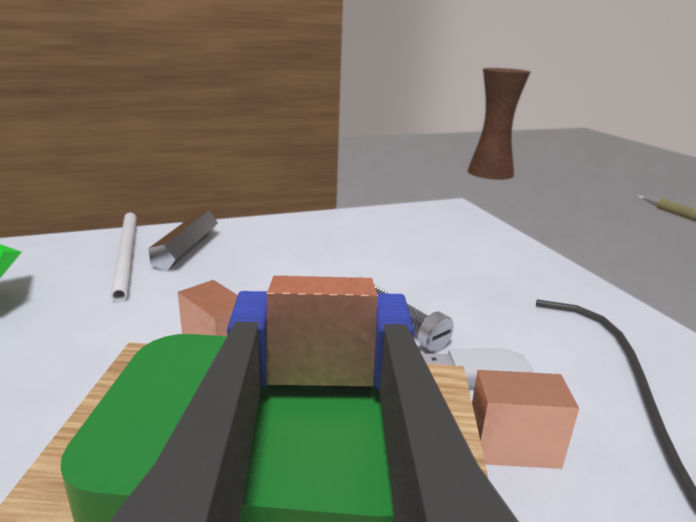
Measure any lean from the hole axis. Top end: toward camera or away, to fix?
toward
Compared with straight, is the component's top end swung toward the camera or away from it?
The top end is swung away from the camera.
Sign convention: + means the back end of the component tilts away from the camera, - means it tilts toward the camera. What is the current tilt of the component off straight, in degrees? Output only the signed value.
+11.5
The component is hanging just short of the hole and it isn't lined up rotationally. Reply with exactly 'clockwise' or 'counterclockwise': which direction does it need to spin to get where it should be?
clockwise
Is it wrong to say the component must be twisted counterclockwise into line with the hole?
Yes
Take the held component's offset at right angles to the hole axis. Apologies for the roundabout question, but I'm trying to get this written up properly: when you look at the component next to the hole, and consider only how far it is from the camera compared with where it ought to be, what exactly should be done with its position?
Move it farther from the camera
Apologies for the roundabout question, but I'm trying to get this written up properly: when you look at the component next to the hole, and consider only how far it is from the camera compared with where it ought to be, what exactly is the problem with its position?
It's too close to the camera
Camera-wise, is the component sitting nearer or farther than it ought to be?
nearer
